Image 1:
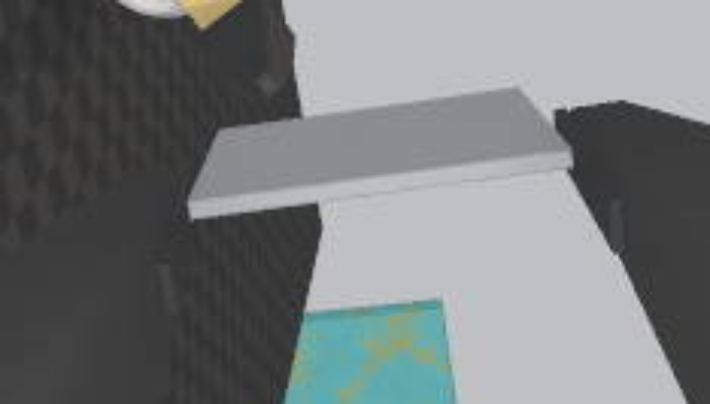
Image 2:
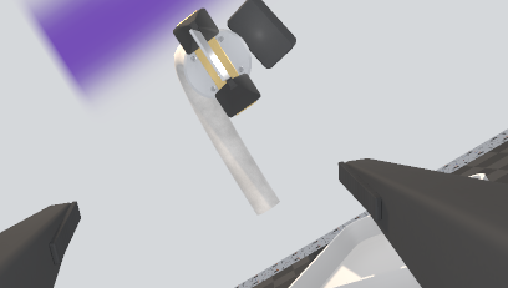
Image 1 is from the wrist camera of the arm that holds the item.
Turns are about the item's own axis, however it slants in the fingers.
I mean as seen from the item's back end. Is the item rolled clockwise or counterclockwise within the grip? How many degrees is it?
0 deg
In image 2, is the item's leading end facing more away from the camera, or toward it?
toward
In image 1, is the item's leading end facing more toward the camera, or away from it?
away
